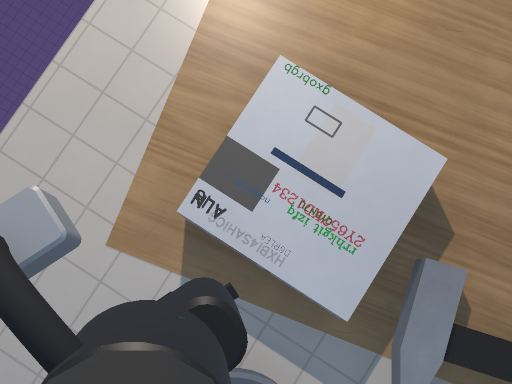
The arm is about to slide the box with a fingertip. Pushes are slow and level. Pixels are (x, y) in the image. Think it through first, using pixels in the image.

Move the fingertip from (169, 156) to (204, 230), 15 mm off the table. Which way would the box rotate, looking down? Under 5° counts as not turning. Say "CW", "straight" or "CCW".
Center of mass: (309, 190)
Looking along the push, its line passes 81 mm right of the center of mass.
Pushing on the right turns it counterclockwise.
Answer: CCW
